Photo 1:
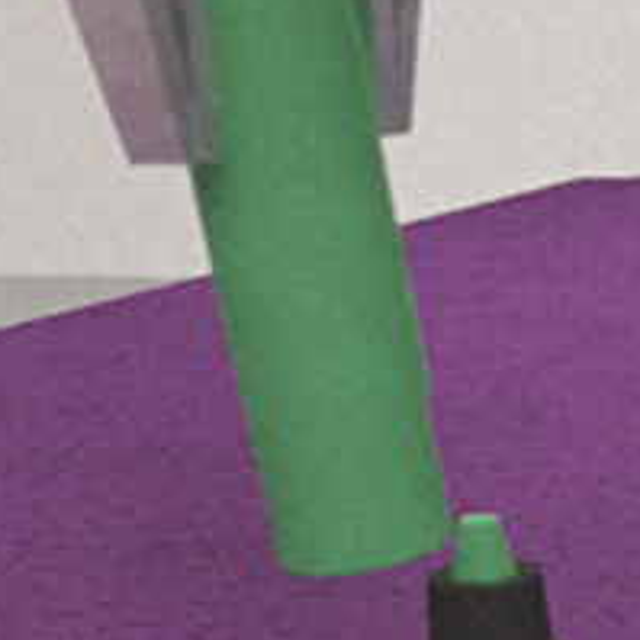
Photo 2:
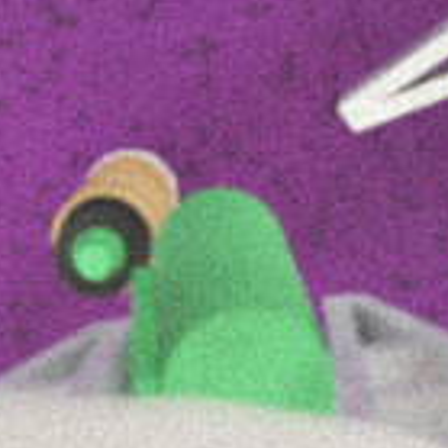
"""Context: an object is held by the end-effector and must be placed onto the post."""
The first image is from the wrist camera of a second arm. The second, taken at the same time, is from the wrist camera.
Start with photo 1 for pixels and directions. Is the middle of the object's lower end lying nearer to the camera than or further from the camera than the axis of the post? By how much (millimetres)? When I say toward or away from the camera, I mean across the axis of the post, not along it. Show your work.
Leading end at (368, 549), post at (478, 519)
Gap along the axis ≈ 0.9 mm
Pushed straight on, it lands at (369, 558)
Its miss has a component of 29.1 px nearer to the camera
Scale that way ≈ 2.72 px/mm
Offset = 29.1 / 2.72 = 10.7 mm
=> nearer, 10.7 mm

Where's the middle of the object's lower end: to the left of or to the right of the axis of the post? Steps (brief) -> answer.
Leading end at (368, 549), post at (478, 519)
Gap along the axis ≈ 0.9 mm
Pushed straight on, it lands at (369, 558)
Its miss has a component of 113.0 px to the left
Scale that way ≈ 10.99 px/mm
Offset = 113.0 / 10.99 = 10.3 mm
=> left

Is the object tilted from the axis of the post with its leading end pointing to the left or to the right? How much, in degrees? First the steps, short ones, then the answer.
Leading end at (368, 549)
30 mm back along its center line: (294, 213)
If it were straight, that would be at (328, 209)
The difference has a component of 33.9 px to the left
At about 12.09 px/mm, that's 33.9 / 12.09 = 2.8 mm
Its tail end leans asin(2.8 / 30) = 5° that way, so its leading end points to the right
=> right, 5°
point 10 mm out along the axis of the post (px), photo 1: (468, 416)
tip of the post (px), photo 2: (94, 261)
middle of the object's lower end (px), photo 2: (219, 253)
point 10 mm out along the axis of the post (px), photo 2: (85, 276)
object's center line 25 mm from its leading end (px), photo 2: (230, 306)
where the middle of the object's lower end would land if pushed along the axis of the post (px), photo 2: (219, 252)

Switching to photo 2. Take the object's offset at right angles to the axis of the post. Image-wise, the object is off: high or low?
High

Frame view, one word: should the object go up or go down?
down
